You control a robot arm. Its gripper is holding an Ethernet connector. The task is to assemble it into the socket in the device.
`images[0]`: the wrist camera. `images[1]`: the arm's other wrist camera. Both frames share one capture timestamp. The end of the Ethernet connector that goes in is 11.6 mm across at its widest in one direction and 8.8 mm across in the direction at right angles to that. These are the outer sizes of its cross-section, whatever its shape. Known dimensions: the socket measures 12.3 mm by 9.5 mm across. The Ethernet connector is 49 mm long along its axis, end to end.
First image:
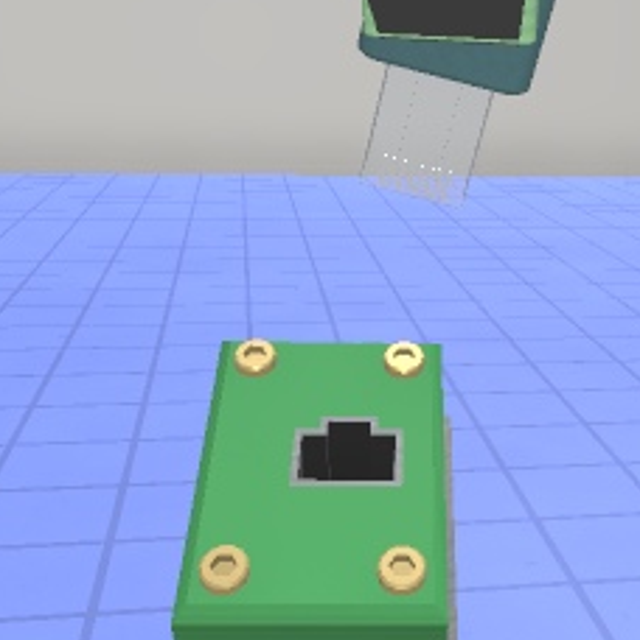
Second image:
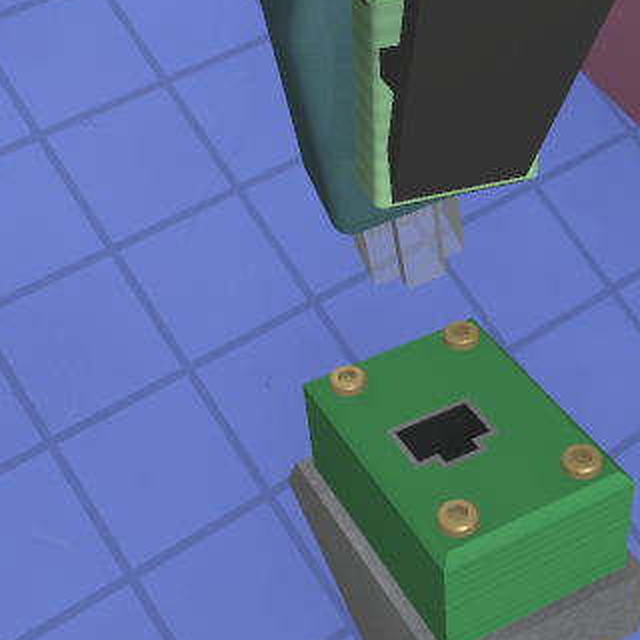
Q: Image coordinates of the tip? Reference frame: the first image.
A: [412, 185]
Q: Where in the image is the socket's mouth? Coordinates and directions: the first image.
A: [347, 457]
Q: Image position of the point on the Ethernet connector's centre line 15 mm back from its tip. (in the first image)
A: [445, 61]
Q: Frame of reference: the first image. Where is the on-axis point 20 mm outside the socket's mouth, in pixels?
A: [346, 350]
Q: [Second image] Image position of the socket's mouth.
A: [442, 431]
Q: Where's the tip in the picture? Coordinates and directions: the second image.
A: [409, 249]
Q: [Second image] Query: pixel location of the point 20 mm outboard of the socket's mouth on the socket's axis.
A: [438, 328]
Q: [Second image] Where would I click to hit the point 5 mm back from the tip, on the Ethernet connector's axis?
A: [405, 224]
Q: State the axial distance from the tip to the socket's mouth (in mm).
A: 40.0 mm
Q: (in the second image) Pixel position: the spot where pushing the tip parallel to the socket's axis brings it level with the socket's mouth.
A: [421, 477]
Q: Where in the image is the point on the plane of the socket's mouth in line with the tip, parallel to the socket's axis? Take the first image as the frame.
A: [404, 418]
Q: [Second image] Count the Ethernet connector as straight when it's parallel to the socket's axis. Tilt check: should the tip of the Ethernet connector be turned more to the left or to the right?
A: left
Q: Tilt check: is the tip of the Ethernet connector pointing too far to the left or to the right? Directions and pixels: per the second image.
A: right
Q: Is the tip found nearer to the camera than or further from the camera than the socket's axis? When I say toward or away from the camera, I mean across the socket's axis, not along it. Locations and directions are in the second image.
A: Nearer
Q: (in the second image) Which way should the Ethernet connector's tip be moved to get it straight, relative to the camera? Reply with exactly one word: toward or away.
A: toward
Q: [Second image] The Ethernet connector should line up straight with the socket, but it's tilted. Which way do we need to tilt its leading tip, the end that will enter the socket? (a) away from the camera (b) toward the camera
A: b
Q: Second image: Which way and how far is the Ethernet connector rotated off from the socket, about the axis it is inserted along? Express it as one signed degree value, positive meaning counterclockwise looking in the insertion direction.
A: -8°
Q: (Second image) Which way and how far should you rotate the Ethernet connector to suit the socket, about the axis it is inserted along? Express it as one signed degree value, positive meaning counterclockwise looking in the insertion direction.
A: +8°
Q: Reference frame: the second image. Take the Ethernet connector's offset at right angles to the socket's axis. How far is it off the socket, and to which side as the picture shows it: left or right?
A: 3.3 mm to the left
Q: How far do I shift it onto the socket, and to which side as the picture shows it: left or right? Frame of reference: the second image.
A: 3.3 mm to the right
